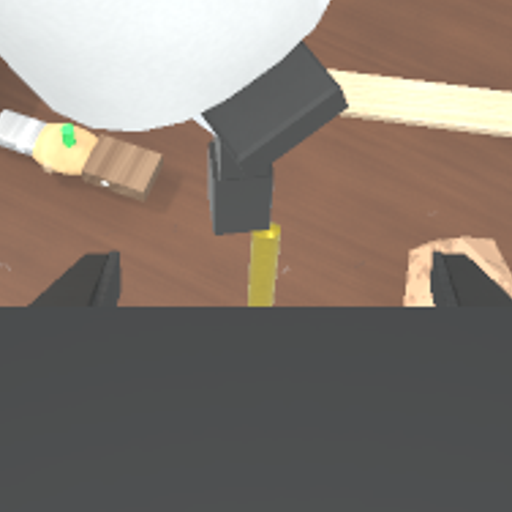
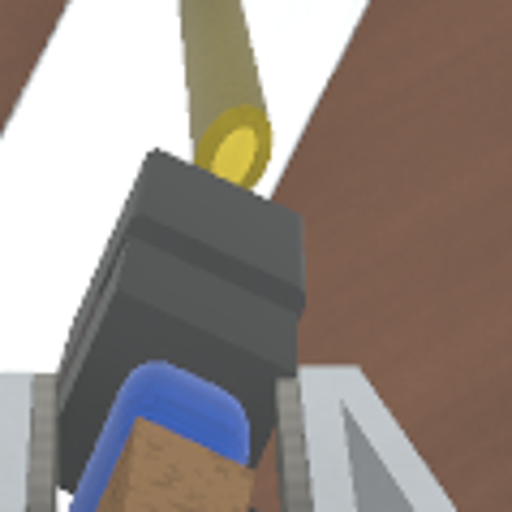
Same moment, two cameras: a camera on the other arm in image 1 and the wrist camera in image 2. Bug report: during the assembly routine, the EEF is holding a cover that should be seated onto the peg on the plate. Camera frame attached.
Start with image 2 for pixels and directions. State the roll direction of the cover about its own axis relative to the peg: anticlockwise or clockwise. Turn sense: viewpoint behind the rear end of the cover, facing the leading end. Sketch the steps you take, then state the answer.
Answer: Across its leading end, its midline runs from (108, 239) to (265, 312)
Matched to the peg, that would run from (110, 234) to (263, 316)
So it's rolled about 3° anticlockwise
=> anticlockwise
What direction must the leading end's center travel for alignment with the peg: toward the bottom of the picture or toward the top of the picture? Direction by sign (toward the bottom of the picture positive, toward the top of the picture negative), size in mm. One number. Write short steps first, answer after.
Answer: Leading end at (186, 275), peg at (233, 158)
Gap along the axis ≈ 6.5 mm
Pushed straight on, it lands at (185, 249)
Its miss has a component of 90.5 px toward the bottom of the picture
Scale that way ≈ 16.6 px/mm
Offset = 90.5 / 16.6 = 5.5 mm
=> -5.5
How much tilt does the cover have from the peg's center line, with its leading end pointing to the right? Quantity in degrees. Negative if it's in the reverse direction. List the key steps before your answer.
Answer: Leading end at (186, 275)
30 mm back along its center line: (166, 413)
If it were straight, that would be at (196, 429)
The difference has a component of 30.0 px to the left
At about 20.57 px/mm, that's 30.0 / 20.57 = 1.5 mm
Its rear end leans asin(1.5 / 30) = 3° that way, so its leading end points to the right
=> +3
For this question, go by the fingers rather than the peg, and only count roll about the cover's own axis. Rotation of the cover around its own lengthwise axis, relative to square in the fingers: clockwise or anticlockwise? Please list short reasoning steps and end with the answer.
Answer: Across its leading end, its midline runs from (108, 239) to (265, 312)
Square in the fingers, that would run from (100, 276) to (272, 275)
So it's rolled about 25° clockwise
=> clockwise
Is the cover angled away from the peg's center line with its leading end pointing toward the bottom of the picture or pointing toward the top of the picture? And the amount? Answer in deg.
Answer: down, 1°
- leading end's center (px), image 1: (239, 213)
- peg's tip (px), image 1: (266, 227)
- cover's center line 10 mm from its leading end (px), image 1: (240, 186)
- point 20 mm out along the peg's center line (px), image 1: (270, 179)
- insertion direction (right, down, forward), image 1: [-0.06, 0.56, 0.83]
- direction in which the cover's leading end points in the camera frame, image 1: [-0.05, 0.60, 0.80]
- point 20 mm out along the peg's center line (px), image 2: (245, 235)
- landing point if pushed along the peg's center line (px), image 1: (238, 228)
